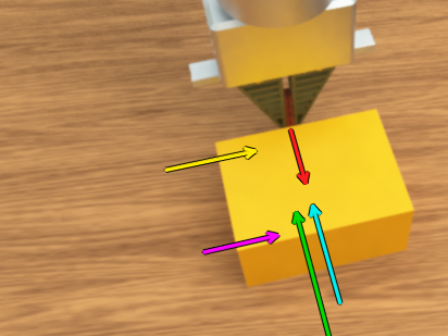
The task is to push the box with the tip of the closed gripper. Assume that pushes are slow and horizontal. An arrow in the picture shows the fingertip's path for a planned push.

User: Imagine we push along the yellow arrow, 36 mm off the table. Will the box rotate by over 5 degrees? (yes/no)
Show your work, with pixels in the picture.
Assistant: The push goes from [166, 169] to [254, 151].
In the picture, it goes mostly right.
The center of mass is at [312, 197]. Projected to the push's height, it's at [311, 185].
The push's line passes above the center of mass.
Pushing right, above the center of mass, turns it clockwise.
Answer: yes
